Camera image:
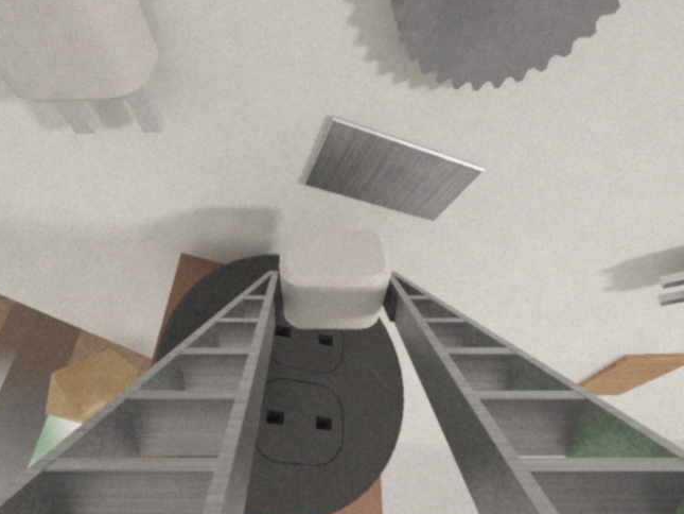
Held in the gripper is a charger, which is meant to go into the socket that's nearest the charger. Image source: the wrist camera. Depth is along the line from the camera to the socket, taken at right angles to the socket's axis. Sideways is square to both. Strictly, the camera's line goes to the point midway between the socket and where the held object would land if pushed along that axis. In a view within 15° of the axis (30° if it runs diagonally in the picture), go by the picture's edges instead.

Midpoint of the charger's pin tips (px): (328, 325)
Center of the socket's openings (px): (304, 335)
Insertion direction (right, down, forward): [-0.40, 0.44, 0.80]
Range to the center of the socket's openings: 17.0 cm
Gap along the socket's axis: 17 mm
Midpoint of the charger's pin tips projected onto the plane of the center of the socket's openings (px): (312, 338)
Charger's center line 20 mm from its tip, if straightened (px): (351, 307)
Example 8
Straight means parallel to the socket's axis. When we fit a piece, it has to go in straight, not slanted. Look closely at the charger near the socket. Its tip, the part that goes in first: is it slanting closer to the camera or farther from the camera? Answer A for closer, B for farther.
B
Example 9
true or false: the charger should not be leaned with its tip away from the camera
true
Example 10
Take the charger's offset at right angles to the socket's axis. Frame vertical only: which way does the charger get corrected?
Toward the top
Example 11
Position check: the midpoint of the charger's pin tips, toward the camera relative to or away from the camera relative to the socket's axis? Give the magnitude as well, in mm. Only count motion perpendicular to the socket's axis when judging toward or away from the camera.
Away, 3 mm
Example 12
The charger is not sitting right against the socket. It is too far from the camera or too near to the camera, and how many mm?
Too far from the camera, by 3 mm.
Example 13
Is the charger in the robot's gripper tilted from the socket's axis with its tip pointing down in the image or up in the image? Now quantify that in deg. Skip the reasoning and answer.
Down, 23°
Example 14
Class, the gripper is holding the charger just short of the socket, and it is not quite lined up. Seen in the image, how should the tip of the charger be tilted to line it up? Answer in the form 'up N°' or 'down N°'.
up 23°
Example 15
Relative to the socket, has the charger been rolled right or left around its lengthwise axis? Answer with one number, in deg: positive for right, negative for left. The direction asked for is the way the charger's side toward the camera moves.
1
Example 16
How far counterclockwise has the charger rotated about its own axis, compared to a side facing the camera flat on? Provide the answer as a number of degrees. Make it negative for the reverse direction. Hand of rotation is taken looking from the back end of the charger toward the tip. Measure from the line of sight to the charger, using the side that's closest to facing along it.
6
